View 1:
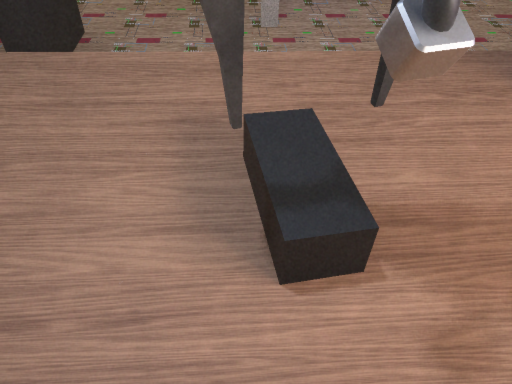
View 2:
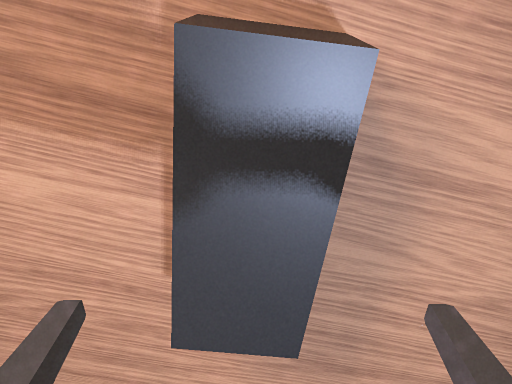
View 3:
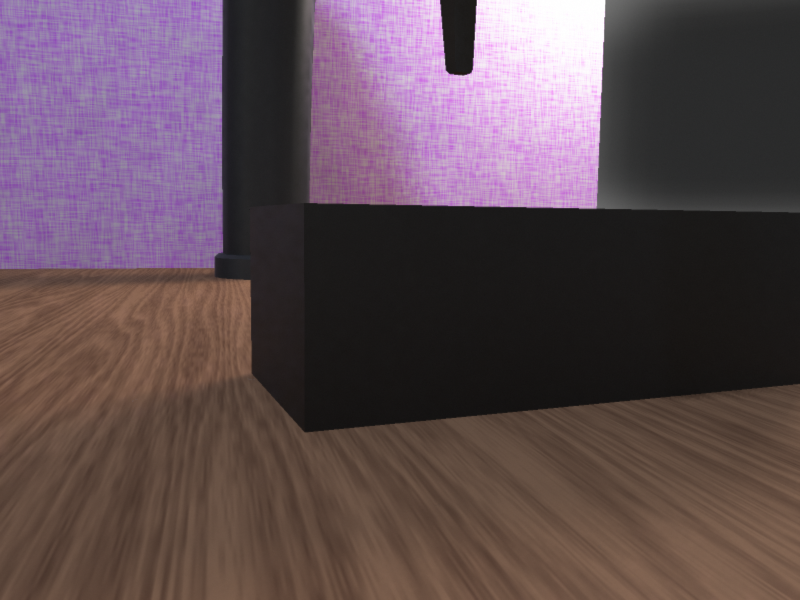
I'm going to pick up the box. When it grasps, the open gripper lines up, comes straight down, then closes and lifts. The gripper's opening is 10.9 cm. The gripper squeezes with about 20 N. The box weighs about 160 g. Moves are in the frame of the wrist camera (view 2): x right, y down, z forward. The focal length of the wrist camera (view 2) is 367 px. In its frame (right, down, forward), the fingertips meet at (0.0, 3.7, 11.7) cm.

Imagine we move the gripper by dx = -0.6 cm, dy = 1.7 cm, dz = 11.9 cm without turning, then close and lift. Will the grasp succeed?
Yes
